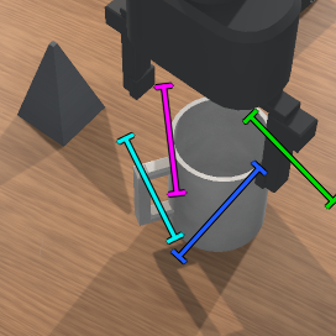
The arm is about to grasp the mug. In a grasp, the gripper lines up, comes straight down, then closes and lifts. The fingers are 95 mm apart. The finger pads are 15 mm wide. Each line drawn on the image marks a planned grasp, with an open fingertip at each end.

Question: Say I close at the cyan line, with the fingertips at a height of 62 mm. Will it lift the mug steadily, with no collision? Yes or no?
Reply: Yes
